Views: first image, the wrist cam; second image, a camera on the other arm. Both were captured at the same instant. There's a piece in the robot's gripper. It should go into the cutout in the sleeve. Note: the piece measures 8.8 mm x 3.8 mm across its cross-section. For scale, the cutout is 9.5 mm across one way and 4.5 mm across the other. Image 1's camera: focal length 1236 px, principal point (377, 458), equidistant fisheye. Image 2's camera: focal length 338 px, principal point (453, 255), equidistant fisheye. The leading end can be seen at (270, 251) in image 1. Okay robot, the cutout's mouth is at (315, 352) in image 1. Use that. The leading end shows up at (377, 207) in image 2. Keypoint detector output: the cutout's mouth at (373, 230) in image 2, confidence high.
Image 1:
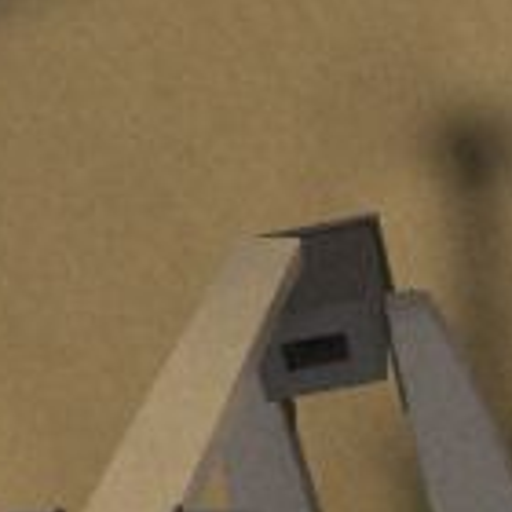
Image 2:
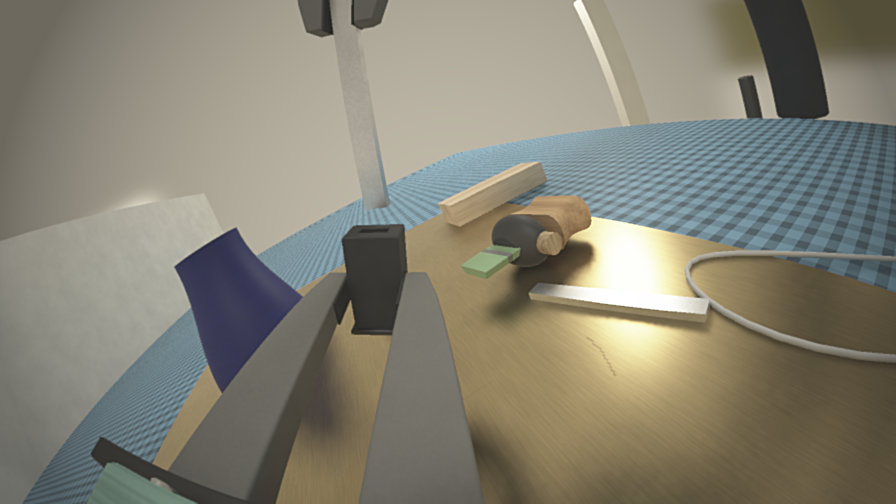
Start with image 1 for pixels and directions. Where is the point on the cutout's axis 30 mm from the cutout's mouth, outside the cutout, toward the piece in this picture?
(303, 452)

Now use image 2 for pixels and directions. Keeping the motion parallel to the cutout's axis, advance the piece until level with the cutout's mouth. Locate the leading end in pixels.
(378, 215)

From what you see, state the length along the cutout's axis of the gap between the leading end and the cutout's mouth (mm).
3.3 mm

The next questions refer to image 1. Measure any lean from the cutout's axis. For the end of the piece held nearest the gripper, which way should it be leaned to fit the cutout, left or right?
right

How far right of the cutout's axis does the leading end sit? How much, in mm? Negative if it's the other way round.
-8.9

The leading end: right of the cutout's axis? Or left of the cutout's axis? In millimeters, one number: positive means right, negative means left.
-8.9

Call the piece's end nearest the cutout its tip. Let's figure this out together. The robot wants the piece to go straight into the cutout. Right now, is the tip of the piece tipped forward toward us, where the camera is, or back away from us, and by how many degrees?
Forward toward us, 4.2 degrees.

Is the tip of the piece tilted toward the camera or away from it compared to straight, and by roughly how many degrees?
Toward the camera, 4.2°

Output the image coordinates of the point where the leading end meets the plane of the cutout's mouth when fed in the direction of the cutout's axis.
(272, 243)

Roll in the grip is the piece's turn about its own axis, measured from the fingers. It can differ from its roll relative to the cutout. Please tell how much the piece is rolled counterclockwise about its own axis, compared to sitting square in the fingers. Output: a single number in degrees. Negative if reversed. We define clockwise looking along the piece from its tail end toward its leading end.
+0.2

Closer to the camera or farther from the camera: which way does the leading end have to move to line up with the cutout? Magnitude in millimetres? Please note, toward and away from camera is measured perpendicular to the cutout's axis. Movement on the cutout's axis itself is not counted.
Farther, 15.3 mm

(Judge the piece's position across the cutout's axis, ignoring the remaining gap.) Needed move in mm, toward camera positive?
-15.3 mm

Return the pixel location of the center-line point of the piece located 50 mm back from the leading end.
(176, 438)

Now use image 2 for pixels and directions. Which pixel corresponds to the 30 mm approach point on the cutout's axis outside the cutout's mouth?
(366, 136)

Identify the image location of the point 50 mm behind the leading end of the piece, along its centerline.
(353, 72)
